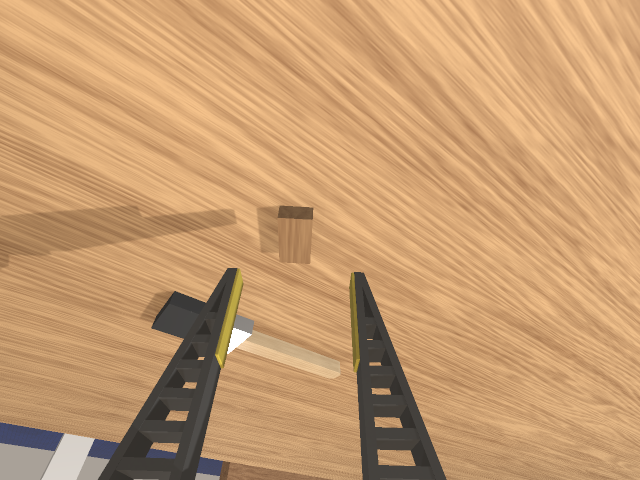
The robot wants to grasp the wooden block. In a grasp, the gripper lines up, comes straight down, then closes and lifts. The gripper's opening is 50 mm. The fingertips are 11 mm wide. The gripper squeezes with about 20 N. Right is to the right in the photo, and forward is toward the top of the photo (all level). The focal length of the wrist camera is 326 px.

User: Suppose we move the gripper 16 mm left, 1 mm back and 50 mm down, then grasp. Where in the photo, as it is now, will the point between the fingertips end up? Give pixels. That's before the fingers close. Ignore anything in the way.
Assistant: [274, 209]

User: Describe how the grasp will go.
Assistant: A finger catches its edge, and pushes it aside.

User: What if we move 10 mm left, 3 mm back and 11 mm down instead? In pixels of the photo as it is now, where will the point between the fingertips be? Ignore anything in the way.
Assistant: [277, 262]

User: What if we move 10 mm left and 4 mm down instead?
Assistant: [276, 271]
